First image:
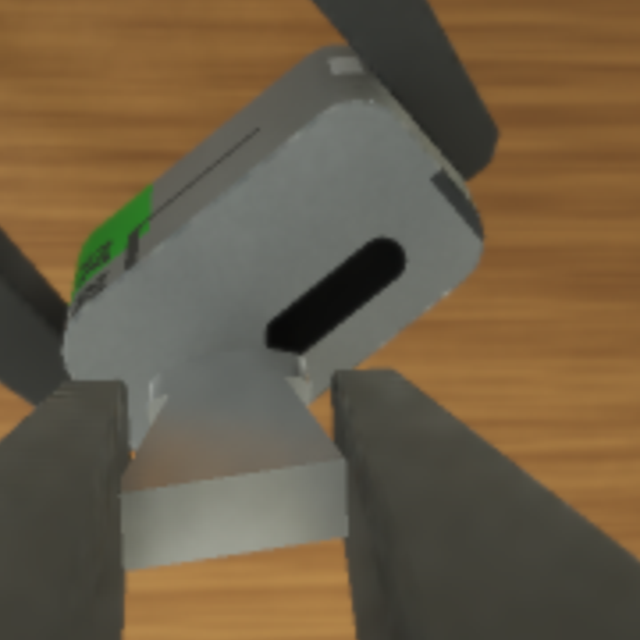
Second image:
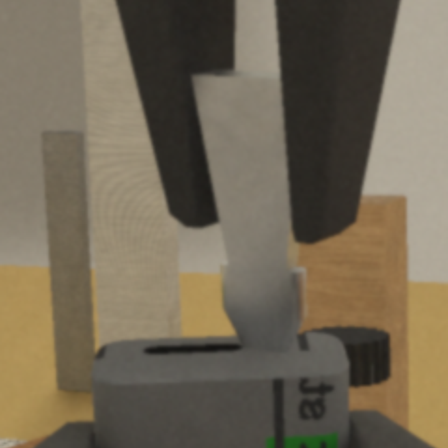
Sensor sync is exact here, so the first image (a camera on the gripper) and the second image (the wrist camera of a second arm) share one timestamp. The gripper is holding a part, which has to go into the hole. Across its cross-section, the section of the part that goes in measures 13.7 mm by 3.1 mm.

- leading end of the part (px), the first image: (227, 361)
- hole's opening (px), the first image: (335, 298)
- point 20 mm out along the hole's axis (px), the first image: (348, 365)
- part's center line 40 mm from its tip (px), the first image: (234, 513)
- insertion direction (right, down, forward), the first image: [-0.05, -0.24, 0.97]
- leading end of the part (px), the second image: (265, 348)
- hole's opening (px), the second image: (192, 348)
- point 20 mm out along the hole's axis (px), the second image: (187, 217)
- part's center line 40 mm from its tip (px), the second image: (255, 77)
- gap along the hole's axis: 0.2 mm
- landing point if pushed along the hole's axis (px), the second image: (265, 349)
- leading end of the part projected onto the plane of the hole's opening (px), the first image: (227, 360)
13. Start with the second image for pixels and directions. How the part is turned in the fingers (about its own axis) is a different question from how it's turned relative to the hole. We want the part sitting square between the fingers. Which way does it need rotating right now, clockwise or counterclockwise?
It needs rotating clockwise, by 7°.
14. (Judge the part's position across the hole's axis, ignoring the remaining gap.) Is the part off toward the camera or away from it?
toward
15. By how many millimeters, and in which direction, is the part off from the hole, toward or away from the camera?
1.6 mm toward the camera
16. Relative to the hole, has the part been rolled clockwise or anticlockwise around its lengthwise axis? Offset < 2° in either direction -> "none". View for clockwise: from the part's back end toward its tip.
clockwise
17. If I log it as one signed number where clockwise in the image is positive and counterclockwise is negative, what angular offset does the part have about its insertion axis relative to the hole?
31°
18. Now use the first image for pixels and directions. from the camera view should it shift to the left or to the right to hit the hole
to the right
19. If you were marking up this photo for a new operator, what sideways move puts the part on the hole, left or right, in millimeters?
Right, 10.0 mm
